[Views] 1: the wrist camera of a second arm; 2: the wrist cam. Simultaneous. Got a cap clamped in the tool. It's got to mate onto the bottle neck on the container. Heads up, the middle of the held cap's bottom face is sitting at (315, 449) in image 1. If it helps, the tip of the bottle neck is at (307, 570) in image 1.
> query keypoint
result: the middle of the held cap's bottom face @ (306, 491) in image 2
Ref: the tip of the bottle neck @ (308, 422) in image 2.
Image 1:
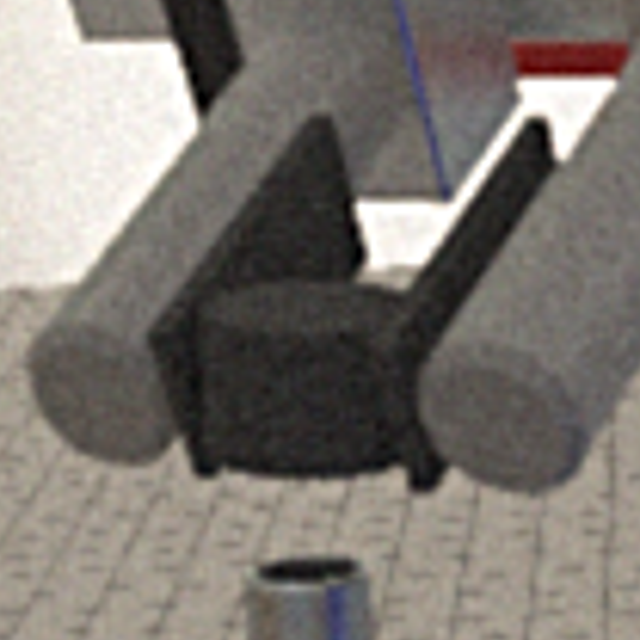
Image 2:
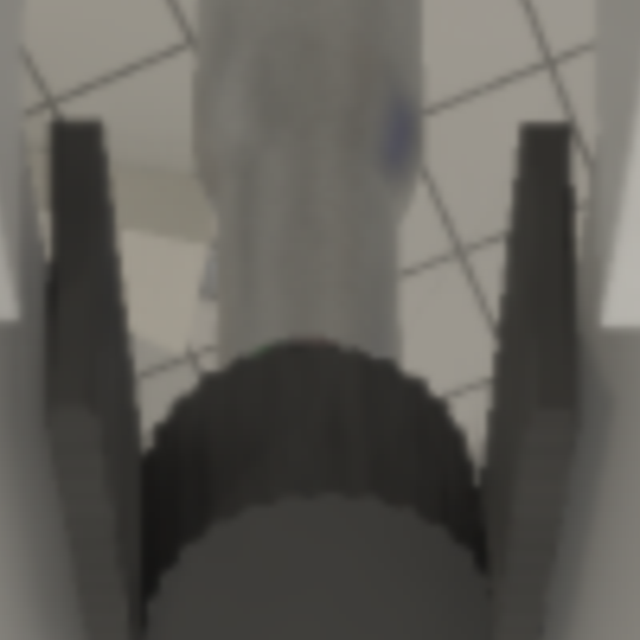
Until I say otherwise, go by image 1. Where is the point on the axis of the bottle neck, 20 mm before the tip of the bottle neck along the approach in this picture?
(291, 312)

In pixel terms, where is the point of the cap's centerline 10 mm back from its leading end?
(314, 320)

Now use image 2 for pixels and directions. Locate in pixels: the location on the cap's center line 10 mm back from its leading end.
(319, 624)

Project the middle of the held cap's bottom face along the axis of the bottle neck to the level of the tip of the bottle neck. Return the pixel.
(306, 382)

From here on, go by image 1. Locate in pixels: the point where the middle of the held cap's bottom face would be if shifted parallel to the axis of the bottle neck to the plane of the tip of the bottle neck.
(321, 561)

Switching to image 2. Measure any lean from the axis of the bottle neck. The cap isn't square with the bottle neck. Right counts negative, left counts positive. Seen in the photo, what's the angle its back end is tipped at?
-3.7°

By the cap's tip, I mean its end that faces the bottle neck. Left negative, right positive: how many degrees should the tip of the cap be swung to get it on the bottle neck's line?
3.7°

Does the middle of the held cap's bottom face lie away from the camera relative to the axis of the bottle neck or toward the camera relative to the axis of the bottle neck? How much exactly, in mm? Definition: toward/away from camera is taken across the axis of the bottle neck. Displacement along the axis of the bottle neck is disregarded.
2 mm toward

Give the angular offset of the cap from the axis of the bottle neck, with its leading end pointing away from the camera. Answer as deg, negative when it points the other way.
-0.6

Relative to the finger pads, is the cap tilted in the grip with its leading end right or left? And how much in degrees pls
3.7° left
